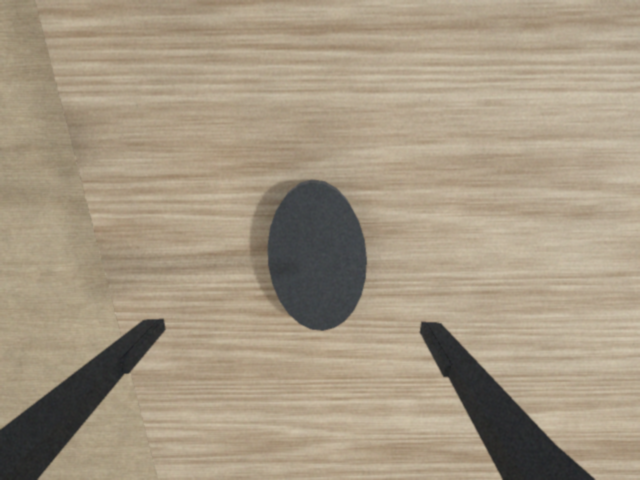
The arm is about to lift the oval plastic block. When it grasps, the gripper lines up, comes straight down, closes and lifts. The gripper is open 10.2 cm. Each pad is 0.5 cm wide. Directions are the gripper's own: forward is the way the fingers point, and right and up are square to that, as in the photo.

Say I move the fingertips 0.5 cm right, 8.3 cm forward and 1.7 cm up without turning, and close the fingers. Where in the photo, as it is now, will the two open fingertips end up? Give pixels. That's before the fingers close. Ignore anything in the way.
(232, 228) and (389, 230)

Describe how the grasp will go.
It's held firmly, and lifts cleanly.
